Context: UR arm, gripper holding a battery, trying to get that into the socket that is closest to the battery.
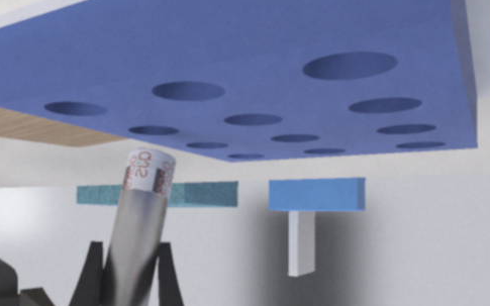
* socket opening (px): (153, 130)
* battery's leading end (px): (153, 156)
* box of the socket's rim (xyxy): [127, 125, 179, 135]
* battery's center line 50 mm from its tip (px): (126, 286)
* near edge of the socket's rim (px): (153, 125)
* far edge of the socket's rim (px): (153, 135)
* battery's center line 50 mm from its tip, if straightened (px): (150, 287)
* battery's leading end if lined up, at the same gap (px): (153, 156)
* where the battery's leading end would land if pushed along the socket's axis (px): (153, 131)
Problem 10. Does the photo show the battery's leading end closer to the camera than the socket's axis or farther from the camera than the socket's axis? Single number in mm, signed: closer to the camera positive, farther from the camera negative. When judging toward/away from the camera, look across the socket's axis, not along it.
-0.9
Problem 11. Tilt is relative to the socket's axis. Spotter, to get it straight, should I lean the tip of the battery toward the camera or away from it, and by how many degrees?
Toward the camera, 12.3°
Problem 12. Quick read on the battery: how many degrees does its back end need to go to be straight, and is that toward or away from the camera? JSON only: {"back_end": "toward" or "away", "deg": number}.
{"back_end": "away", "deg": 12.3}
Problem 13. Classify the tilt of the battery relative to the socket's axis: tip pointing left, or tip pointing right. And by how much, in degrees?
right, 10.2°
